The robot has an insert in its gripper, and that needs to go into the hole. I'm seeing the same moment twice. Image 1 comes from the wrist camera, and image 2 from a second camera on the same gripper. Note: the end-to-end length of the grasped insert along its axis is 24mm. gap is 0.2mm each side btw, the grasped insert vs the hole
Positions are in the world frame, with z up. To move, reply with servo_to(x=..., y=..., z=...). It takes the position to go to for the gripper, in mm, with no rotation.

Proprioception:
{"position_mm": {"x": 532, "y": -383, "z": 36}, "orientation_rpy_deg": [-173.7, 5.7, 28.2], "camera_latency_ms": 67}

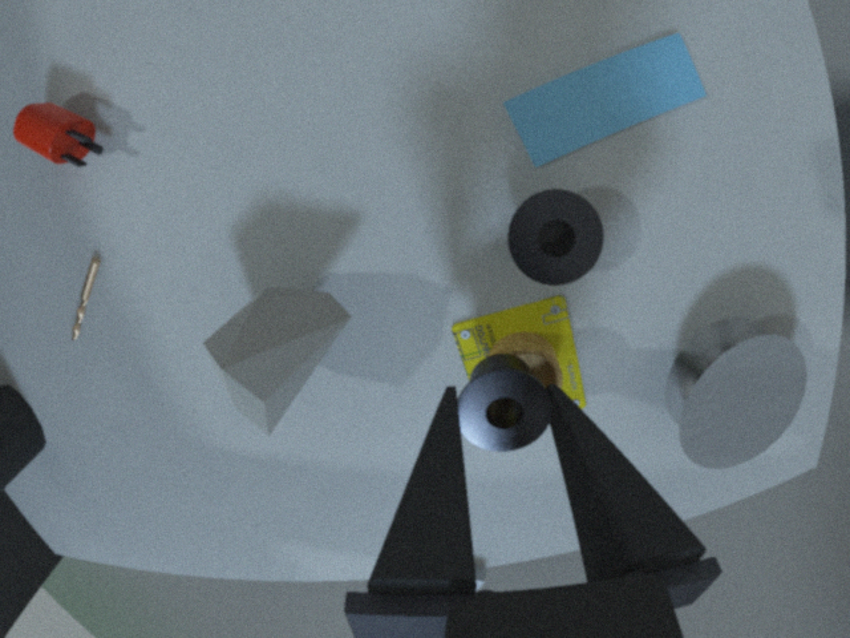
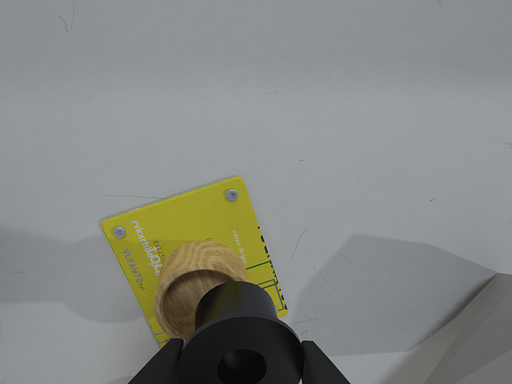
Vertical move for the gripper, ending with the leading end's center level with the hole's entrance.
servo_to(x=532, y=-383, z=33)
